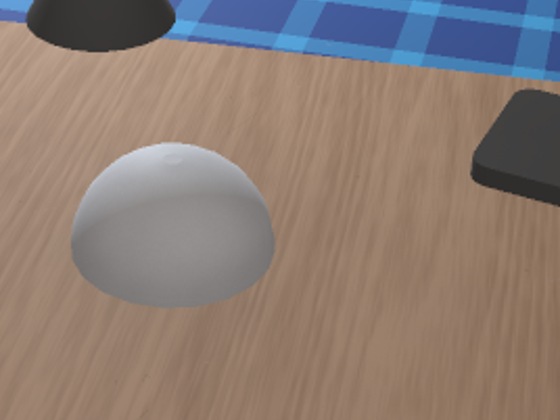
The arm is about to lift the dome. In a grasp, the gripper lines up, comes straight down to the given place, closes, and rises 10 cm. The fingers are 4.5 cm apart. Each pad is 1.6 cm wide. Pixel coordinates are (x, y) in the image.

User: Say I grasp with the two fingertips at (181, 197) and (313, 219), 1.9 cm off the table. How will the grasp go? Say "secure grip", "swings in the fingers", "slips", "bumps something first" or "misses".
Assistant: bumps something first
